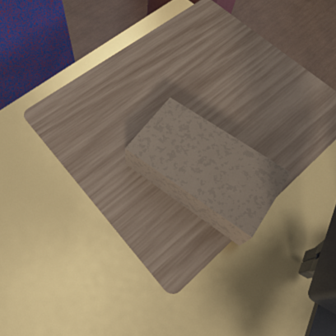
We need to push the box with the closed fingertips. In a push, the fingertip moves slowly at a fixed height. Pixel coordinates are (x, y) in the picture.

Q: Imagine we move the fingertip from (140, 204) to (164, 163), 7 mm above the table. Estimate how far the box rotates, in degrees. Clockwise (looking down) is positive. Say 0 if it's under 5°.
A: 22
